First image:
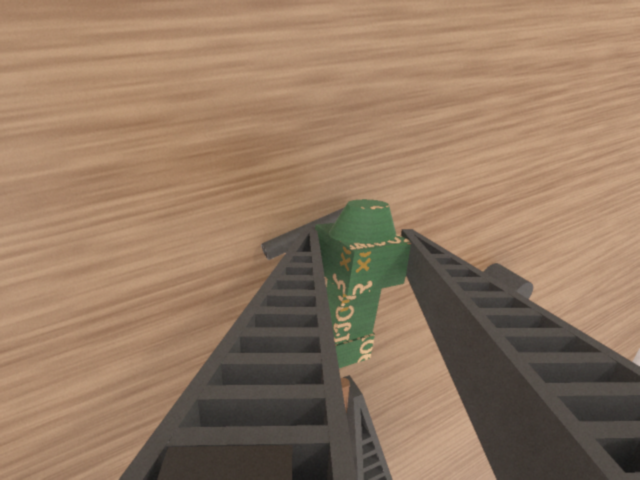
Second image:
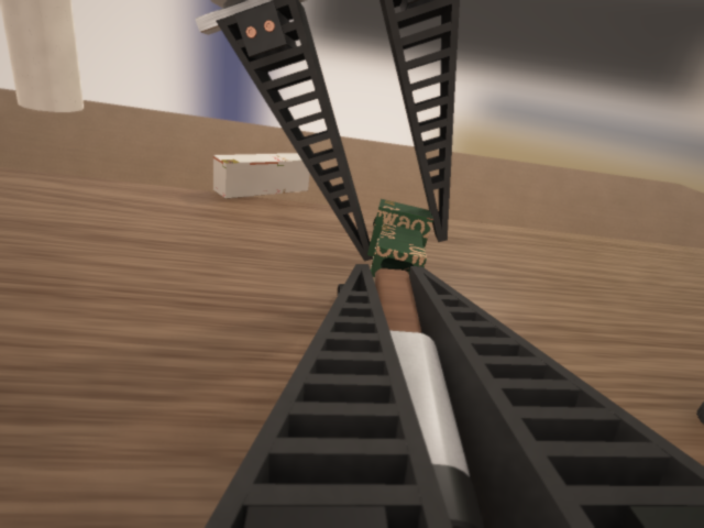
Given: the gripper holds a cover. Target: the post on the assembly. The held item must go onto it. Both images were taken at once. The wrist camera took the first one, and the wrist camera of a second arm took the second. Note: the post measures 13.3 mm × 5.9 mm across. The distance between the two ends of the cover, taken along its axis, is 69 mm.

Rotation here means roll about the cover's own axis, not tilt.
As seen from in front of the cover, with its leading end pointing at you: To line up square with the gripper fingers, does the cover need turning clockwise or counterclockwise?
Counterclockwise
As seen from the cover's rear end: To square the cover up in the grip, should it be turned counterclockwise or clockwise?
Clockwise
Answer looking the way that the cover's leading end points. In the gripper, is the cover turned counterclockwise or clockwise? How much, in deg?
Counterclockwise, 28.1°
